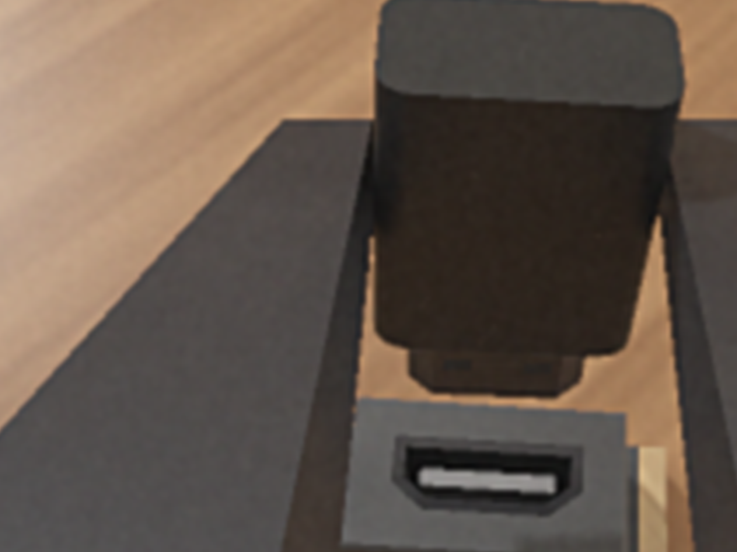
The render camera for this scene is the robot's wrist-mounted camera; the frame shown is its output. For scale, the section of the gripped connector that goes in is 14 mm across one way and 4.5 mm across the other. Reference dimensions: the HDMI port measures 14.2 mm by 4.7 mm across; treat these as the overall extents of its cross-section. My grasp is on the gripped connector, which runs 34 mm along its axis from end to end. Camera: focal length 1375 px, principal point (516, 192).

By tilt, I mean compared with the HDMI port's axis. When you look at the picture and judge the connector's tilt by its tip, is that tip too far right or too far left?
The tip is too far left.

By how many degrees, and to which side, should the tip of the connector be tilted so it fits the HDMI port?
3° to the right

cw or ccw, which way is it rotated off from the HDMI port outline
ccw

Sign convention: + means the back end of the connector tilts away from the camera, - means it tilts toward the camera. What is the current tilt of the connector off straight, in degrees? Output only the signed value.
+6

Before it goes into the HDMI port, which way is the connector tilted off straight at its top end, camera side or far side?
Far side

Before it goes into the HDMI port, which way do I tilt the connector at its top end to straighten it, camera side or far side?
Camera side

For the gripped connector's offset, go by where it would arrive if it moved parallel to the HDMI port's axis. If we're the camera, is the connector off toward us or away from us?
away from us

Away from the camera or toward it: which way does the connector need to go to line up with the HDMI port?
toward

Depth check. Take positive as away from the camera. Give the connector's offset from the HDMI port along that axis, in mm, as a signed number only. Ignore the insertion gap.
+4
